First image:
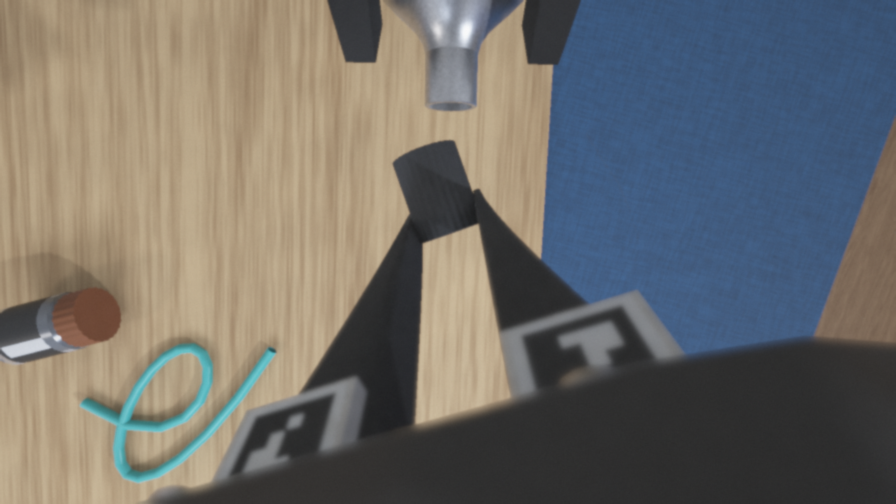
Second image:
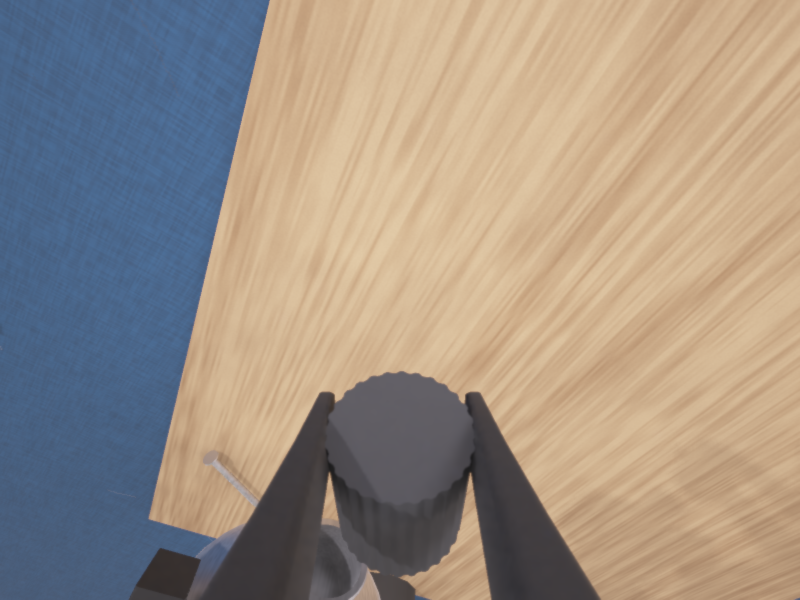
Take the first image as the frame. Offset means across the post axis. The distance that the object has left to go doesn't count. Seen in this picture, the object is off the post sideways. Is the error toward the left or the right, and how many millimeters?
Toward the left, 7.0 mm
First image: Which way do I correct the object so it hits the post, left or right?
right
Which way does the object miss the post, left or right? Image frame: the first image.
left
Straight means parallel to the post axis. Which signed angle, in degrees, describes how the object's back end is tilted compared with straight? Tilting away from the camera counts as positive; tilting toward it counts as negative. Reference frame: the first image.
-7°
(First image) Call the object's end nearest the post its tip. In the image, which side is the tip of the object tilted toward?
Left
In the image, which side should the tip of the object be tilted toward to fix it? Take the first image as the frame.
Right
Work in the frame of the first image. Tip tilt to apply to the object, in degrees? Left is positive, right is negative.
-20°
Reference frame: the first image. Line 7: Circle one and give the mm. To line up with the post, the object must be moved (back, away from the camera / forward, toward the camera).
Forward, toward the camera, 4.5 mm
